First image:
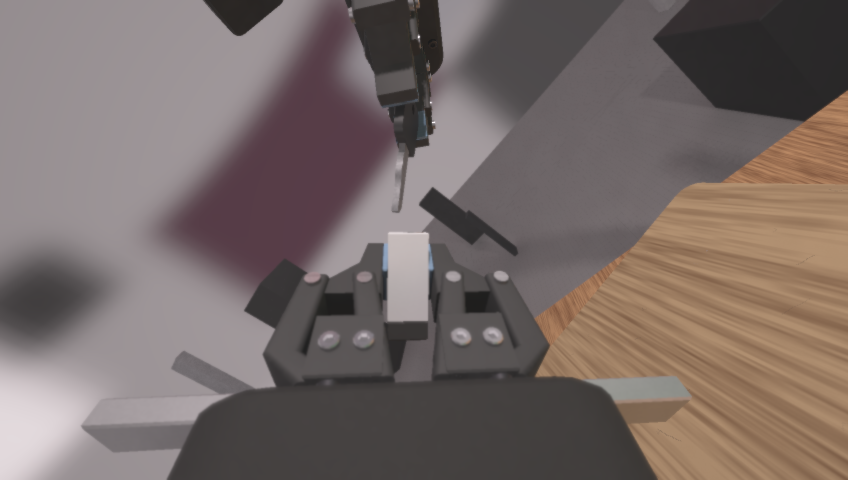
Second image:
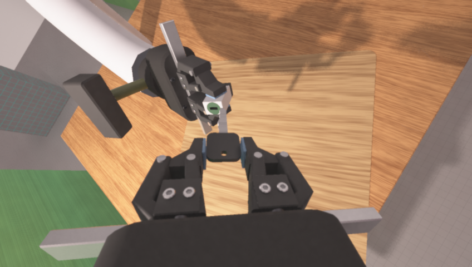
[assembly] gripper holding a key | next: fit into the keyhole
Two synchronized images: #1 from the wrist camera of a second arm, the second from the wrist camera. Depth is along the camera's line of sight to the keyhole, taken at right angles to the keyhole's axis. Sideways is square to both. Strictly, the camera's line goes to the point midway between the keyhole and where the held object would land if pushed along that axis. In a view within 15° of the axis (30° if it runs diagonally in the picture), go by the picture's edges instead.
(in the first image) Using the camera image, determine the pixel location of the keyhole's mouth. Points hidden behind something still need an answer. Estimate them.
[407, 232]

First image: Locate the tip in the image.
[395, 211]

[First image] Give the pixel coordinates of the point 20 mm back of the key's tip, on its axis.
[401, 165]

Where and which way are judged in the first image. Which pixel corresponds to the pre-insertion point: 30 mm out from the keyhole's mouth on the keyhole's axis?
[407, 147]

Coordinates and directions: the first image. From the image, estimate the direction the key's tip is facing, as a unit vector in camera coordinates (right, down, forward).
[-0.10, 0.96, -0.25]

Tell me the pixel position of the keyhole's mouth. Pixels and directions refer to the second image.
[213, 108]

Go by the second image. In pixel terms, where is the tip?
[221, 109]

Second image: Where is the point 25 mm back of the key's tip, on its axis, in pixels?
[222, 131]

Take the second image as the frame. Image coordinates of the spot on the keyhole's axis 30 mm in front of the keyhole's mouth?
[202, 130]

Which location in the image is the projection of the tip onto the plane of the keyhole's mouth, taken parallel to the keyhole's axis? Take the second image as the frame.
[223, 103]

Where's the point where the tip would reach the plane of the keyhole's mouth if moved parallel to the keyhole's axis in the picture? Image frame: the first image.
[395, 232]

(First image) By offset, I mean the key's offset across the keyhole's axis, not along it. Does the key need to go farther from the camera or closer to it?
Closer to the camera, by 10.6 mm.

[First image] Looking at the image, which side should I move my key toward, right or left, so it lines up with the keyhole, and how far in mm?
Right, 4.5 mm

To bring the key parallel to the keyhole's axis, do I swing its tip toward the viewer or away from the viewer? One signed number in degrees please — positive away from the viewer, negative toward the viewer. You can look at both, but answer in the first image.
16

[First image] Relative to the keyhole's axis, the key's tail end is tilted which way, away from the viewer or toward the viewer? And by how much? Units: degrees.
Away, 16°

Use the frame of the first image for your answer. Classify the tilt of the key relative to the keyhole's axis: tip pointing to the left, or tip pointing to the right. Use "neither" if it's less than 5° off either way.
Left

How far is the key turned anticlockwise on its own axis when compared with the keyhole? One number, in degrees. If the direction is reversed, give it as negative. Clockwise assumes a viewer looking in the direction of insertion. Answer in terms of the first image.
-17
